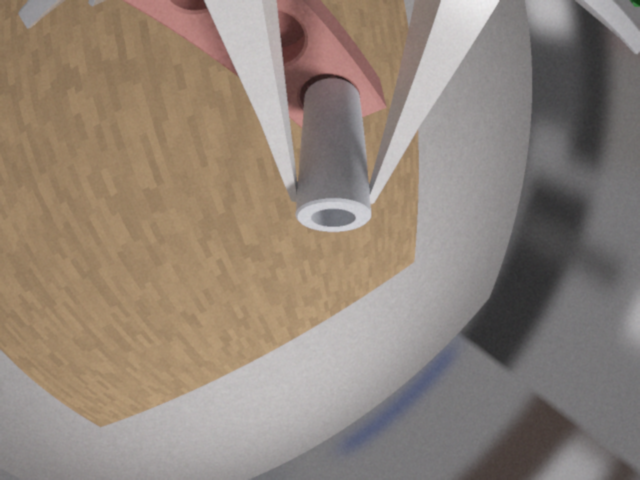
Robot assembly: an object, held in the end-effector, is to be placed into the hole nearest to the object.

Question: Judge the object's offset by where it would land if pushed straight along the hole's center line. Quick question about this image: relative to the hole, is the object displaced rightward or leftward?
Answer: It's displaced rightward.
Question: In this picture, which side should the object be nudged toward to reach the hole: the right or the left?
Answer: It should be nudged toward the left.
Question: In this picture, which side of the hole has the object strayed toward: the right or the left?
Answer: It has strayed toward the right.
